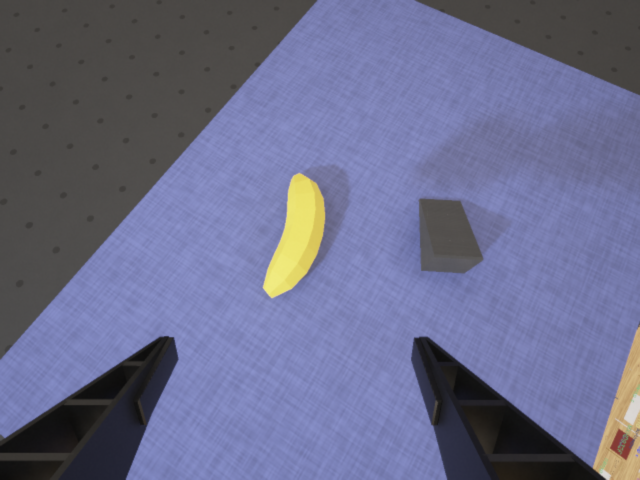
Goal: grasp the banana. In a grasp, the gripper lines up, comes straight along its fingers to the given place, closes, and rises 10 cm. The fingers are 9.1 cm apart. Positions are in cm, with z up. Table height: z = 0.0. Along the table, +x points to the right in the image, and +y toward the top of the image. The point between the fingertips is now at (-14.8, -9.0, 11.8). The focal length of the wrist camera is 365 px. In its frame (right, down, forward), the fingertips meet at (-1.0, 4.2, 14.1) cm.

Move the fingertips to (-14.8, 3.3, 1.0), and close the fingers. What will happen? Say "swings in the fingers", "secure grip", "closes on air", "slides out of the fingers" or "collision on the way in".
secure grip

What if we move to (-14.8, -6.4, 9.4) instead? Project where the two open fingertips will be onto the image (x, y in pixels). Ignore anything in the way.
(202, 293) and (395, 293)

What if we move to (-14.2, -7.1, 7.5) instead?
(224, 314) and (400, 314)

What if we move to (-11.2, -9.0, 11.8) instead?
(269, 347) and (504, 348)

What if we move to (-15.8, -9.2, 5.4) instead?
(200, 358) and (365, 358)

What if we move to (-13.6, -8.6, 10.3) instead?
(217, 341) and (429, 341)

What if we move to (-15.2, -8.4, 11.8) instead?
(168, 332) and (400, 332)

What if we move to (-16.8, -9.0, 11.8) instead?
(123, 347) and (359, 348)
